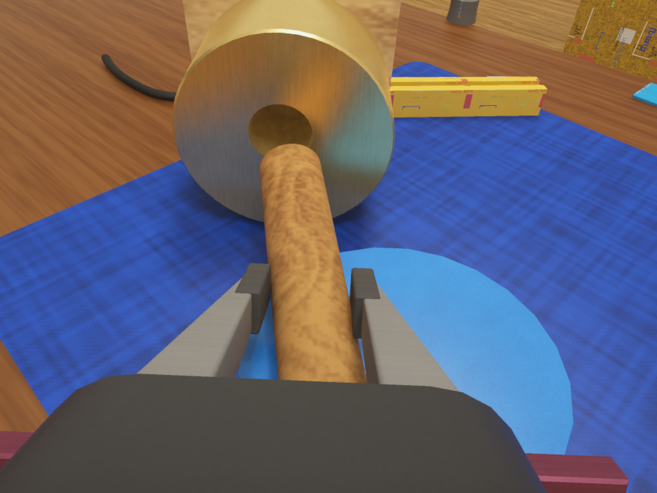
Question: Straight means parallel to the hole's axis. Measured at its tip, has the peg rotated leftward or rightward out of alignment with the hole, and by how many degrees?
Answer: Leftward, 11°
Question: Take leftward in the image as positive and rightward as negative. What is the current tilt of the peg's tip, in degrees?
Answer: 11°
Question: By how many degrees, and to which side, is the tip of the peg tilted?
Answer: 11° to the left
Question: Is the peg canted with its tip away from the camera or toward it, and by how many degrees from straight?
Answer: Tip toward the camera, 4°
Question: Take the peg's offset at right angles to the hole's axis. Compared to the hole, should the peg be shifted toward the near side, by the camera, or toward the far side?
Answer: Toward the near side, 8.4 mm.
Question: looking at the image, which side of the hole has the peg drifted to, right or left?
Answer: right
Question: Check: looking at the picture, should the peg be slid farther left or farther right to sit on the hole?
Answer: Farther left
